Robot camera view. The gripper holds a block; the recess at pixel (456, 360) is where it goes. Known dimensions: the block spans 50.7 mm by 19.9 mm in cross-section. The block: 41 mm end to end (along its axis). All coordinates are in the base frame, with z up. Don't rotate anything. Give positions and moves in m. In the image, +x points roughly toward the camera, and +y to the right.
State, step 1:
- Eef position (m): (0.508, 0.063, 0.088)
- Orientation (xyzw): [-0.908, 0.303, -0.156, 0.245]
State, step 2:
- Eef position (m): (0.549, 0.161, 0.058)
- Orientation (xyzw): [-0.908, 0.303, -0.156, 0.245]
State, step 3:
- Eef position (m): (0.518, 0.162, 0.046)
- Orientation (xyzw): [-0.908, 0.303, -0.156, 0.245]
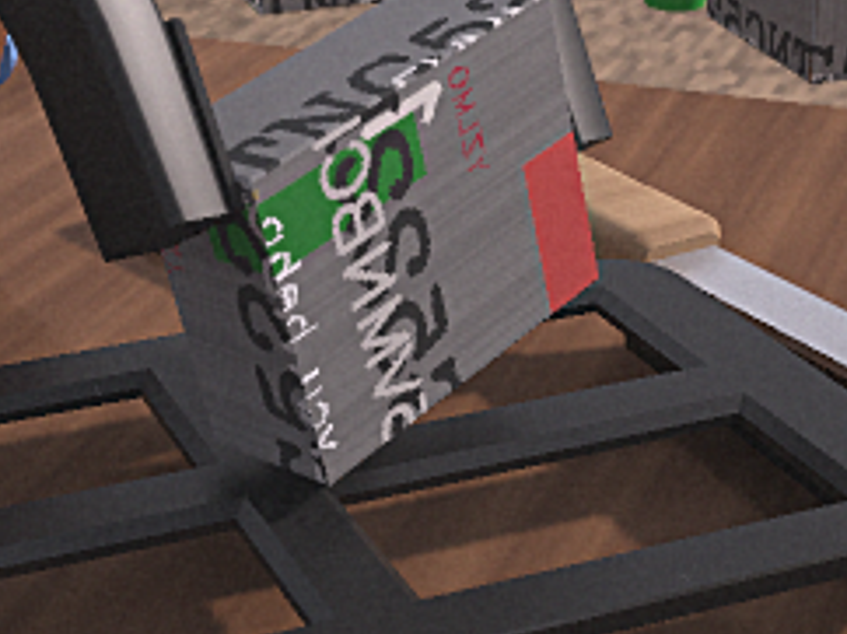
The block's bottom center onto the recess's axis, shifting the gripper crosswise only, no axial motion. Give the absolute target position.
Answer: (0.501, 0.167, 0.046)
